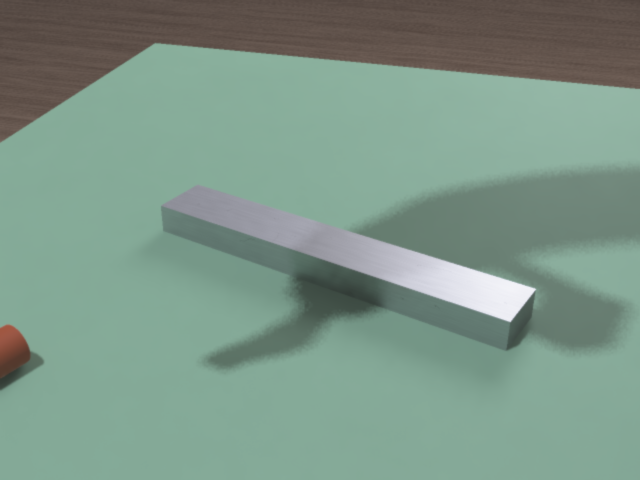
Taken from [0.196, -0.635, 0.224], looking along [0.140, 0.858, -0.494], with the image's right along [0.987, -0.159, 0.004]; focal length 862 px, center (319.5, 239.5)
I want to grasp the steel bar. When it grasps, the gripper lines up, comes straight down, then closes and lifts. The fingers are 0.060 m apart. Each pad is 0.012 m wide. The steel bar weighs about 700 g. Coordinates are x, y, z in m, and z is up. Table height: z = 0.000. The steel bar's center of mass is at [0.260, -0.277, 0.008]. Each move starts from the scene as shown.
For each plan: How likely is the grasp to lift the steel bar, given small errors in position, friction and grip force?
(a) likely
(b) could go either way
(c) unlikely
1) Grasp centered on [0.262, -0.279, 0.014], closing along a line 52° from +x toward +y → b
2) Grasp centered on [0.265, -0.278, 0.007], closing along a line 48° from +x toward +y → a
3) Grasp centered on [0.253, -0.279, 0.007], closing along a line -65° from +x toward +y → c
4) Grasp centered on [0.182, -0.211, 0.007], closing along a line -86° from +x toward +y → c
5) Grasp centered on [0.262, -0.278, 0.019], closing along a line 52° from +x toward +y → c
